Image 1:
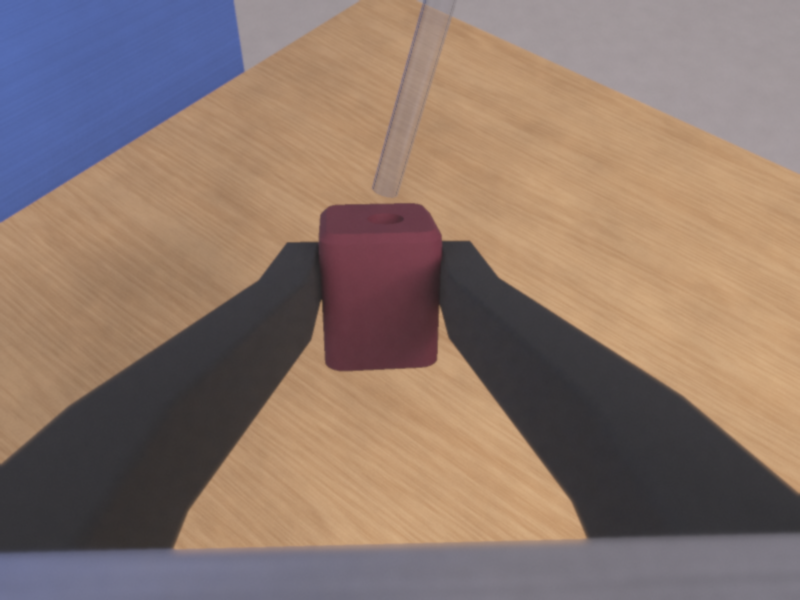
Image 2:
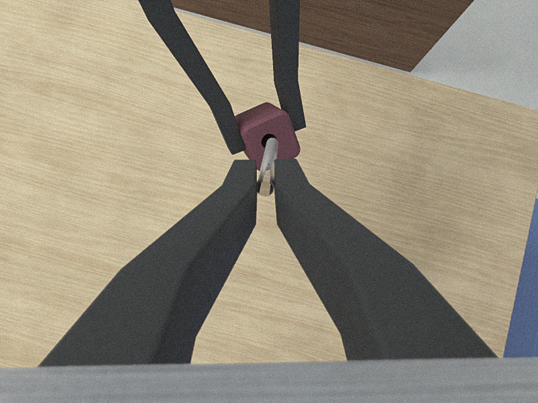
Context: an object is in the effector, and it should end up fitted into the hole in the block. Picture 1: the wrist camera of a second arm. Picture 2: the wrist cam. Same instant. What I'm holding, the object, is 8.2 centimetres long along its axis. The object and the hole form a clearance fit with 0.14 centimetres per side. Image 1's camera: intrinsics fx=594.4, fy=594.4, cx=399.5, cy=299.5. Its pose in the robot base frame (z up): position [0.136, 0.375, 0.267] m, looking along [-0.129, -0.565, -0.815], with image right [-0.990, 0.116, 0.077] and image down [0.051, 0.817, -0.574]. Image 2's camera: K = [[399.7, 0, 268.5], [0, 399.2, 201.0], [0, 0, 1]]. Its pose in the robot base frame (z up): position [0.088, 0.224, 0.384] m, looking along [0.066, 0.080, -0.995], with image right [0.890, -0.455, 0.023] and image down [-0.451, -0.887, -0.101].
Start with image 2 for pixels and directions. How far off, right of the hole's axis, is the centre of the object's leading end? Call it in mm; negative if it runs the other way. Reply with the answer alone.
0
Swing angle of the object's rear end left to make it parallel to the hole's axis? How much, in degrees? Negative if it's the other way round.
-17.0
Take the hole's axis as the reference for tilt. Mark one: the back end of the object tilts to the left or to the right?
left
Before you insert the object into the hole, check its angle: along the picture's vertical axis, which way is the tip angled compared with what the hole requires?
Down
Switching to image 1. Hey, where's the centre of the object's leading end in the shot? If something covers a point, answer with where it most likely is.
(384, 191)
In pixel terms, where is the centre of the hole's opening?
(385, 218)
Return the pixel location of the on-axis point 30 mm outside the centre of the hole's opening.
(385, 92)
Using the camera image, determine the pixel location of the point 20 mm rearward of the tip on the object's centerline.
(407, 111)
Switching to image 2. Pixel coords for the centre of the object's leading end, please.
(272, 143)
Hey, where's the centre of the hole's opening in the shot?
(269, 141)
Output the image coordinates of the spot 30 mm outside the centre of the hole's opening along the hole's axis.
(284, 155)
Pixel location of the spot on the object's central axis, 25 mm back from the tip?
(270, 153)
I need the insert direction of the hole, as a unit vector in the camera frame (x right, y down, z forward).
[-0.25, -0.37, 0.90]
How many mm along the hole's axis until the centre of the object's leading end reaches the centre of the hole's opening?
7 mm
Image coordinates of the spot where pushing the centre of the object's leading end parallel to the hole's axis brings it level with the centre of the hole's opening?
(269, 140)
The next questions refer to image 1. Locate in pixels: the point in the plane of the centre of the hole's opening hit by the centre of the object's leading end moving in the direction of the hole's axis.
(384, 219)
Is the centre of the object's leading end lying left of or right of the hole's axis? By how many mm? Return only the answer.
0 mm
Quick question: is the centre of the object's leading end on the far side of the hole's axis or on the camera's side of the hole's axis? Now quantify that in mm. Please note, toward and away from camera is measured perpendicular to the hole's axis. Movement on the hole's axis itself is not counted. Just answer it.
0 mm
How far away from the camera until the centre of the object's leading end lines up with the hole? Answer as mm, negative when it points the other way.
0
